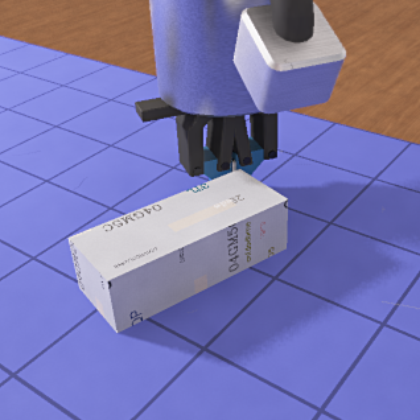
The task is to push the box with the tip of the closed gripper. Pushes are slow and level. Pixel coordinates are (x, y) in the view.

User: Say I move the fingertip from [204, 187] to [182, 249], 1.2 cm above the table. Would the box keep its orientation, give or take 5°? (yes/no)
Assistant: no
